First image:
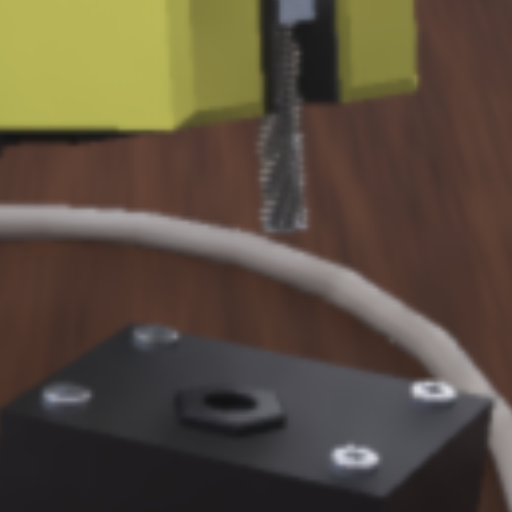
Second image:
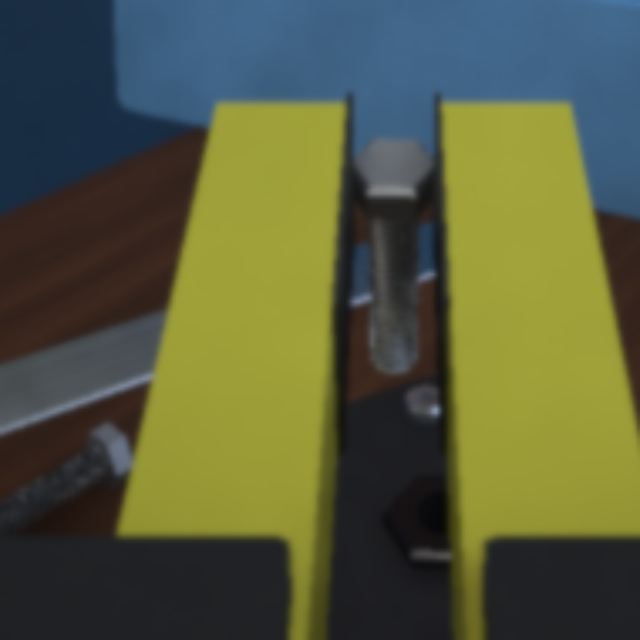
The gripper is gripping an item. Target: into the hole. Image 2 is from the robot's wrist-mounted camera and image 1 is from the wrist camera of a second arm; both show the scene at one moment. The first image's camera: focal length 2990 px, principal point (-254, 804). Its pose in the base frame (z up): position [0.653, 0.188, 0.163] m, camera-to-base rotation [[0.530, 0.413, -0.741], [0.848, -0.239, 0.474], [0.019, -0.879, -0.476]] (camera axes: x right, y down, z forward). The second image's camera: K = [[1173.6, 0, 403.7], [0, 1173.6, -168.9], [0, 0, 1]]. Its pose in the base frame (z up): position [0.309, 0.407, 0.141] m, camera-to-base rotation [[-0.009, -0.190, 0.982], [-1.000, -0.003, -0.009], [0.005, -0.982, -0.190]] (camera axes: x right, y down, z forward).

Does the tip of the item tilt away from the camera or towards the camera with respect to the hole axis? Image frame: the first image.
towards

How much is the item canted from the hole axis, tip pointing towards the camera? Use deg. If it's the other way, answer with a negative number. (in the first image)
10

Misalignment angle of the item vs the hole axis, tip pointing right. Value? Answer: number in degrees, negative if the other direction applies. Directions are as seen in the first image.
9

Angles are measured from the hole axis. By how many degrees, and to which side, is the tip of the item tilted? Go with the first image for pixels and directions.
9° to the right

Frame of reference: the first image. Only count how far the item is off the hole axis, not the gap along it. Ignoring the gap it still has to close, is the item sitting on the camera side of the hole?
No
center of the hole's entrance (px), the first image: (230, 402)
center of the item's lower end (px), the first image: (284, 228)
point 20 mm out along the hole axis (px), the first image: (248, 226)
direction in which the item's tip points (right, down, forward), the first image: [0.10, 0.95, 0.28]
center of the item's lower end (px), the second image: (394, 356)
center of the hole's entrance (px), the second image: (444, 512)
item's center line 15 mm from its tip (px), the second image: (394, 246)
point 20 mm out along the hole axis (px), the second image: (446, 344)
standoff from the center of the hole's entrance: 18.8 mm
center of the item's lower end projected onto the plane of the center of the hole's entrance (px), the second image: (394, 513)
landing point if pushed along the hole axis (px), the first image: (266, 393)
